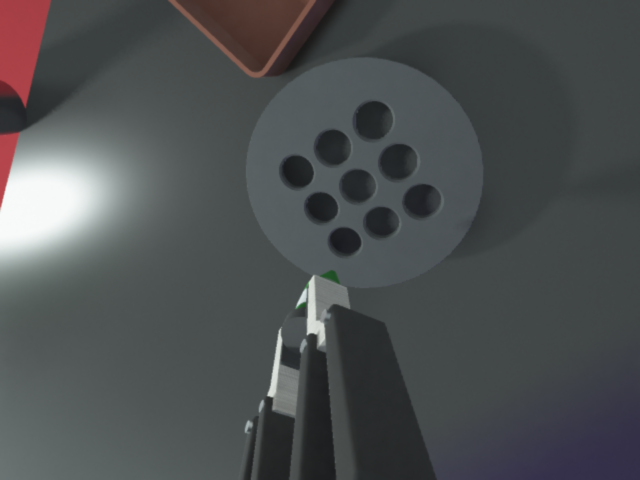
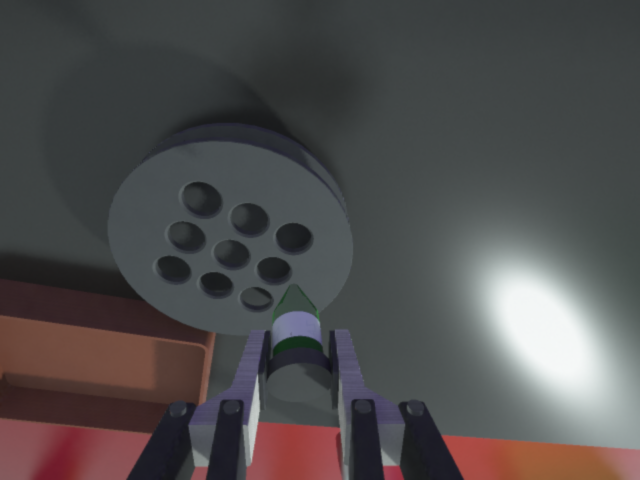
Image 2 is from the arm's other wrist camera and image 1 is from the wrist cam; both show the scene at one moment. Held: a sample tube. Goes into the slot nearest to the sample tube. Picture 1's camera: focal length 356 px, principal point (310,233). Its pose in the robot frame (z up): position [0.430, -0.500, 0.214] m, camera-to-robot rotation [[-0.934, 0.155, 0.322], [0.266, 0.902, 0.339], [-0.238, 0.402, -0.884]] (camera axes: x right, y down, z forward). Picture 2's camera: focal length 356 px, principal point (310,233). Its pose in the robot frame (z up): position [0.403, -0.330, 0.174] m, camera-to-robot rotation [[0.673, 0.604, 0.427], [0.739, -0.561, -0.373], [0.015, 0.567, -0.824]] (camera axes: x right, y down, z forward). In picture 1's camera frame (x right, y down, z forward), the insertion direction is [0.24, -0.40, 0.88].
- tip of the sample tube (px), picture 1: (332,274)
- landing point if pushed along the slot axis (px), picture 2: (295,240)
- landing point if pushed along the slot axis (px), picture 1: (343,243)
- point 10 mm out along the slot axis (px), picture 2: (292,250)
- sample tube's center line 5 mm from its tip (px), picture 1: (330,279)
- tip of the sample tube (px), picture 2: (293,287)
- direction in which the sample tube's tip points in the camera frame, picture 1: [0.27, -0.45, 0.85]
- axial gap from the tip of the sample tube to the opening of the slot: 38.1 mm
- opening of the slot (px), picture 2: (293,239)
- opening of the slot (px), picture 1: (345,242)

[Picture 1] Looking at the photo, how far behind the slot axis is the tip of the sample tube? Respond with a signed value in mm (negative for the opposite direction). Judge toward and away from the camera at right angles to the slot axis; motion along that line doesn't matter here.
0.9

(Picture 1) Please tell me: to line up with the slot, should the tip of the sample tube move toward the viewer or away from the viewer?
toward
